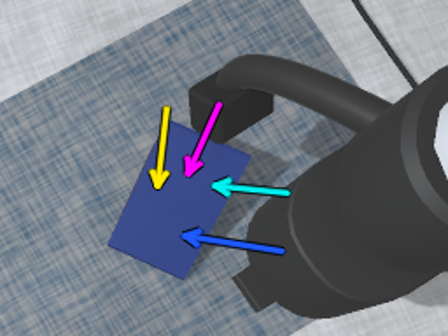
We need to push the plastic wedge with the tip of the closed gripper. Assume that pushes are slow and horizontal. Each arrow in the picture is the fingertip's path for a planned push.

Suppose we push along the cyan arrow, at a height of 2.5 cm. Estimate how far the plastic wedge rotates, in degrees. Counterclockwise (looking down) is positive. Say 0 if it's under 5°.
0
